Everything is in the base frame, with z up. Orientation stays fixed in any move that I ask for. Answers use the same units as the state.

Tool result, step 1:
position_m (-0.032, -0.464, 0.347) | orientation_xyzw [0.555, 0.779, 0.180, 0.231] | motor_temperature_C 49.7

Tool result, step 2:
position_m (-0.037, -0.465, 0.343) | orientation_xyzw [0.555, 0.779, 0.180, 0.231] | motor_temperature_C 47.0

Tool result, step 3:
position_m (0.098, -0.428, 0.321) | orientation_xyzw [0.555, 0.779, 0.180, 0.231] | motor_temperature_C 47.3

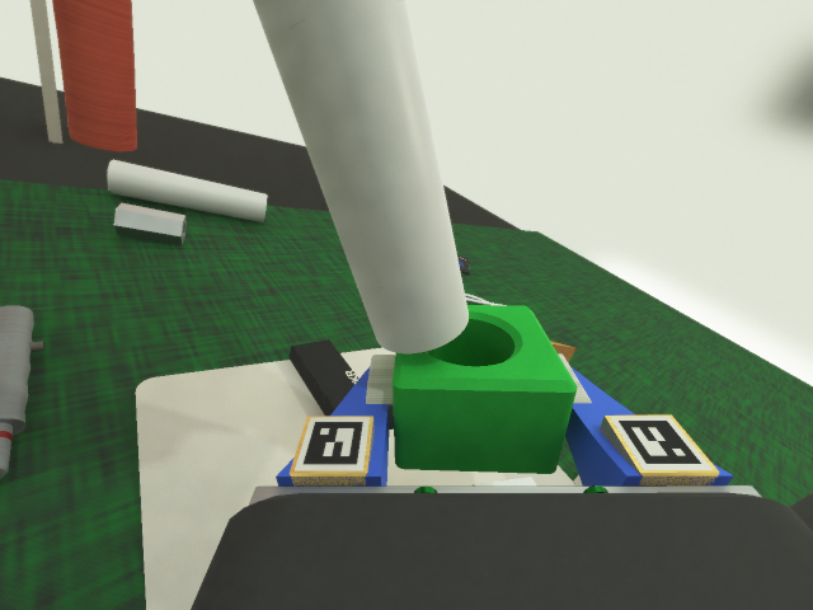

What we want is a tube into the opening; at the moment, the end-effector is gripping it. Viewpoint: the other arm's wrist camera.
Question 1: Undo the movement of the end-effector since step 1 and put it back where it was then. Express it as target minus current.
(-0.130, -0.036, 0.026)

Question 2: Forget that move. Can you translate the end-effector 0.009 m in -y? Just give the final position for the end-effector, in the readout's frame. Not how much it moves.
(0.098, -0.437, 0.321)
